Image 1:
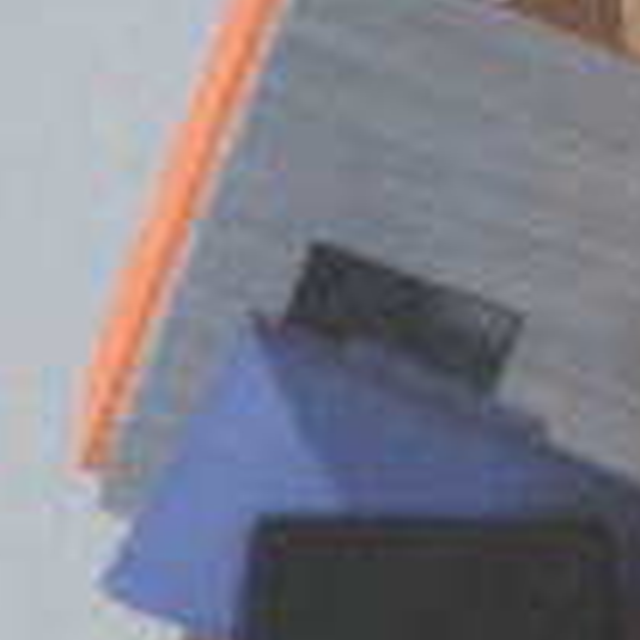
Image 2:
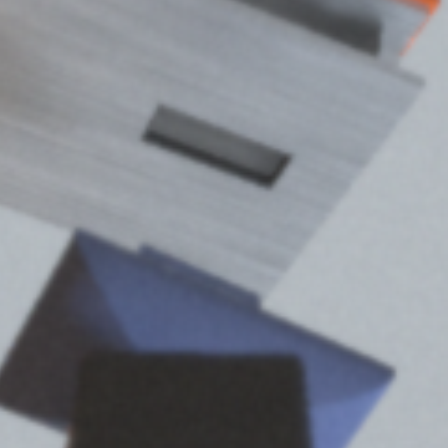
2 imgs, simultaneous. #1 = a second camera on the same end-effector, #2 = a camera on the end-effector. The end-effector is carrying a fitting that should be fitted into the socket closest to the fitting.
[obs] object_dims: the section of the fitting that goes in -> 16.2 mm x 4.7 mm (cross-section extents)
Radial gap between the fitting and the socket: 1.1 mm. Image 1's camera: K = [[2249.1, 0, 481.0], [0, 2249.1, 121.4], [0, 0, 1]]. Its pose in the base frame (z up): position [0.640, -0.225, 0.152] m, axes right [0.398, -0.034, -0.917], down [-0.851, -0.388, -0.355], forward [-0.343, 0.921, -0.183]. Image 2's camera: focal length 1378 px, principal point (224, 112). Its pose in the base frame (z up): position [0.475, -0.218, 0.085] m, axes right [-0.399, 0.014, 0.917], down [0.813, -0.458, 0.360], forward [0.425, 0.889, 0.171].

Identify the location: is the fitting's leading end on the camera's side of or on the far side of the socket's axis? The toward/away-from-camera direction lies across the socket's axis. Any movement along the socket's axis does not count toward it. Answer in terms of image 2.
camera's side

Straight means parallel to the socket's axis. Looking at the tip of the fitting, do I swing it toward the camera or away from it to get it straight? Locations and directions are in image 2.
Toward

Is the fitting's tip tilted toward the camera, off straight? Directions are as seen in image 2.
No.

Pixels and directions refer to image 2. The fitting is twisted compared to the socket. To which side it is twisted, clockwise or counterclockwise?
Clockwise

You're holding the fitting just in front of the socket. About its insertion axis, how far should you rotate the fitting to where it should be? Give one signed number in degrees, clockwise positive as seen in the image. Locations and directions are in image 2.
-4°
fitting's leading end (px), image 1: (437, 400)
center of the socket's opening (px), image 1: (403, 321)
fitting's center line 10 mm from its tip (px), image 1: (436, 477)
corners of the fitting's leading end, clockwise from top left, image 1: (358, 336), (542, 418), (514, 463), (331, 383)
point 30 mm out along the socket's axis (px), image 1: (457, 393)
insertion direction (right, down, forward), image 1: [-0.16, -0.09, 0.98]
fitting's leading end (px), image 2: (192, 282)
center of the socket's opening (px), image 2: (216, 148)
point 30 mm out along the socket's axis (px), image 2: (179, 328)
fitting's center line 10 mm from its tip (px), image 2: (191, 329)
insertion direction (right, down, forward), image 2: [0.14, -0.70, 0.70]
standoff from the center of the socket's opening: 24.3 mm
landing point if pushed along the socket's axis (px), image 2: (221, 139)
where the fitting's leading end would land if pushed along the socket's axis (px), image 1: (396, 341)

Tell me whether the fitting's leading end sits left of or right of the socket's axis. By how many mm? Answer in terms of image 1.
0.6 mm left
